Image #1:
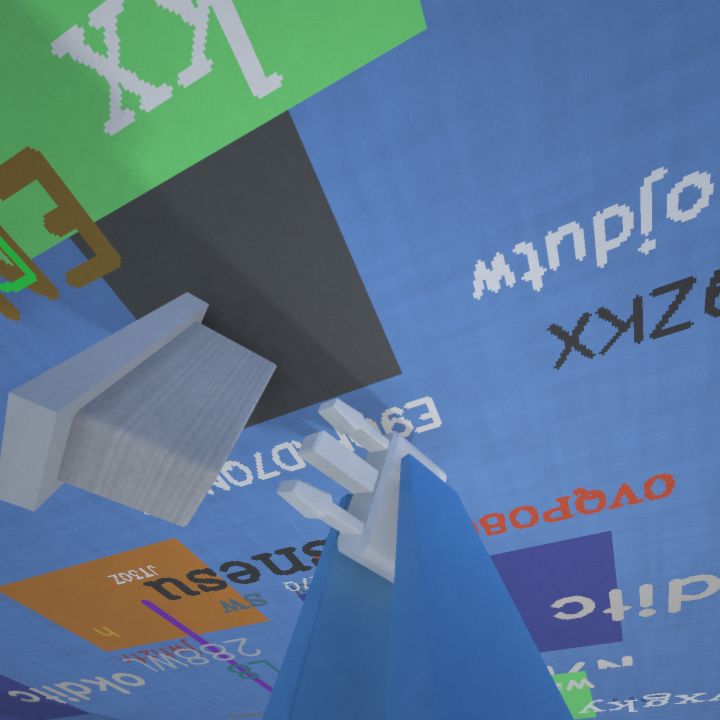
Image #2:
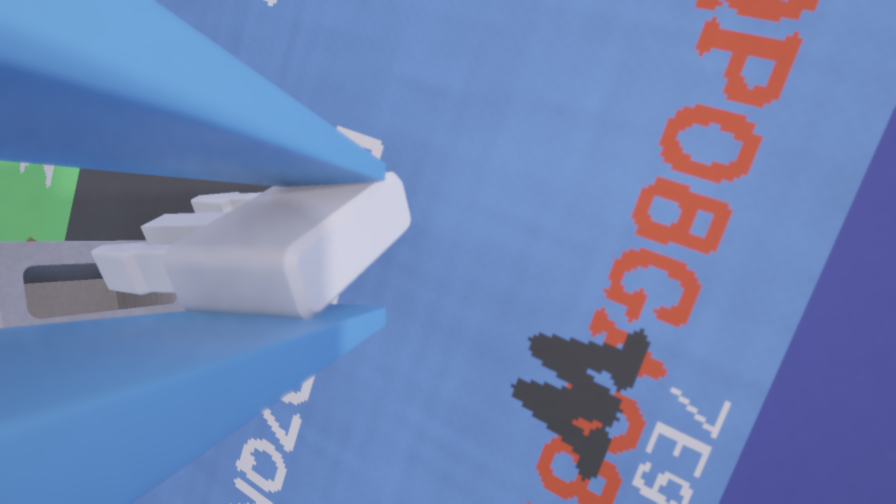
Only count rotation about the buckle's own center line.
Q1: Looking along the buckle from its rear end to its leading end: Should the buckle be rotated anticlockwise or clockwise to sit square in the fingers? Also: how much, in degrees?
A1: 26° clockwise

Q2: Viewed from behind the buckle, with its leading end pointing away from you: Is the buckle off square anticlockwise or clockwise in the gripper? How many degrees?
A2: 26° anticlockwise

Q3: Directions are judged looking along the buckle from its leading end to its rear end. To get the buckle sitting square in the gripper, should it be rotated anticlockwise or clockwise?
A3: Anticlockwise
